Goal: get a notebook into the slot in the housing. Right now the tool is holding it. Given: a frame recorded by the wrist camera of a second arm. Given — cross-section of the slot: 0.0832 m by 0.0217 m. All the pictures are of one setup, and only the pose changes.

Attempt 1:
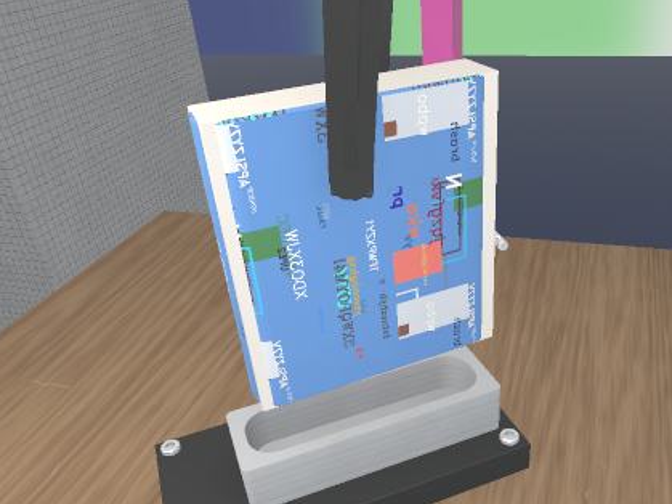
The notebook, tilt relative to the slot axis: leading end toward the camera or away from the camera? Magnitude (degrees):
0°
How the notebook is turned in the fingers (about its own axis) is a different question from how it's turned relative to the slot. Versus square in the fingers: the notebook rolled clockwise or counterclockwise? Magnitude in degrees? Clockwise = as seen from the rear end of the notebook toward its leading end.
28° counterclockwise
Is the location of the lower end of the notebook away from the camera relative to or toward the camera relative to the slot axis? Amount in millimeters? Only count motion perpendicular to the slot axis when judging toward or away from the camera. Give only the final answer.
1 mm away
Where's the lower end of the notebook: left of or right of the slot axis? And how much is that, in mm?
4 mm right
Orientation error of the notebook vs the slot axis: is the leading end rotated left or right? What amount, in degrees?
0°
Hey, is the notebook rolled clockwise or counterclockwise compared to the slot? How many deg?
2° counterclockwise
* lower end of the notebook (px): [372, 357]
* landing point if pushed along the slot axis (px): [376, 397]

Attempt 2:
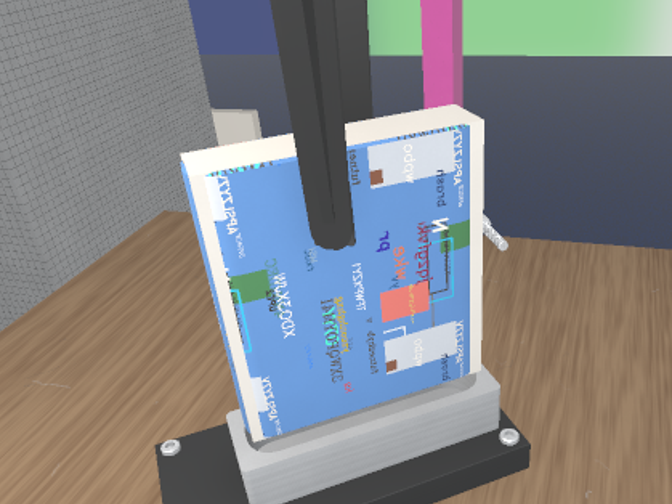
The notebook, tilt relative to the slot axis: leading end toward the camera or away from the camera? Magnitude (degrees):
0°
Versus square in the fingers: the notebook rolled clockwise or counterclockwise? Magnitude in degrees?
31° counterclockwise
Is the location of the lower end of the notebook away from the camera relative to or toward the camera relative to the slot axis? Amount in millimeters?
0 mm
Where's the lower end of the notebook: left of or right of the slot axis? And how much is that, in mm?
0 mm
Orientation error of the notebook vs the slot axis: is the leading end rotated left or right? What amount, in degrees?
0°
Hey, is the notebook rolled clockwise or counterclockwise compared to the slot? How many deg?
0°
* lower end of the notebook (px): [362, 389]
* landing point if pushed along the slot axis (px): [364, 400]

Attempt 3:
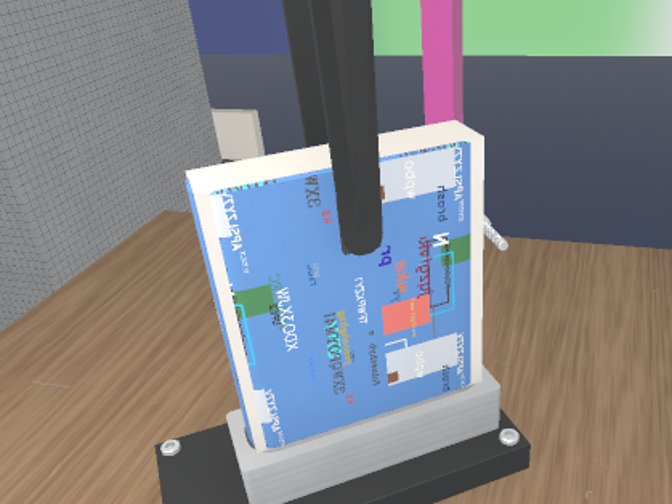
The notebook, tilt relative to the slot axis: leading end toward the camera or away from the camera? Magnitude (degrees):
0°
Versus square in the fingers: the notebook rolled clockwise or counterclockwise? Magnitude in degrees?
0°
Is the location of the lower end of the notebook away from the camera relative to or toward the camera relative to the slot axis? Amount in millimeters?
0 mm
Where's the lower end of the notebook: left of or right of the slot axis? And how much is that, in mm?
0 mm
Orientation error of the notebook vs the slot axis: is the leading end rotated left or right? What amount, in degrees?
0°
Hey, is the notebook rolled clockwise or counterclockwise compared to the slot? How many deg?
0°
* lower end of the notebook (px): [364, 399]
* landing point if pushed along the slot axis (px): [364, 400]

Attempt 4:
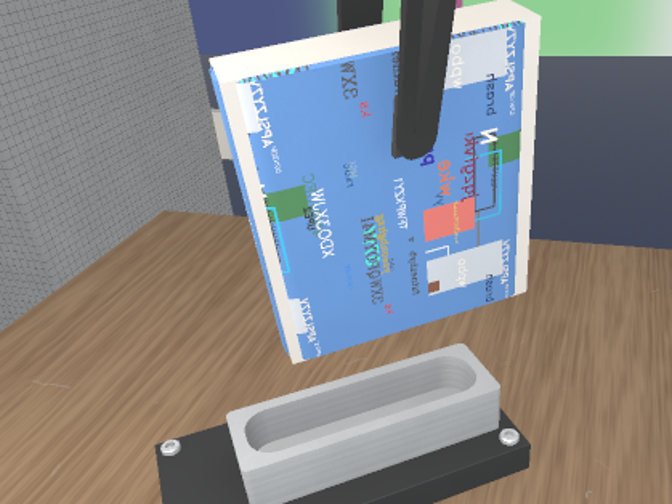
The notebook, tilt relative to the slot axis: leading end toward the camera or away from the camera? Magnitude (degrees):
7° away
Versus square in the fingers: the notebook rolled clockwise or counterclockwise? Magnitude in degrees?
10° clockwise
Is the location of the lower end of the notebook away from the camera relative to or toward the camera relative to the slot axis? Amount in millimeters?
7 mm away
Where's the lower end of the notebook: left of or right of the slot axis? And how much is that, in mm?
16 mm right
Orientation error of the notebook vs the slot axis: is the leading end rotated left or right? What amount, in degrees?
2° right
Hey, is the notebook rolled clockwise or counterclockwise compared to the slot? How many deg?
3° clockwise
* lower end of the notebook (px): [402, 310]
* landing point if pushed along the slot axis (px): [407, 383]
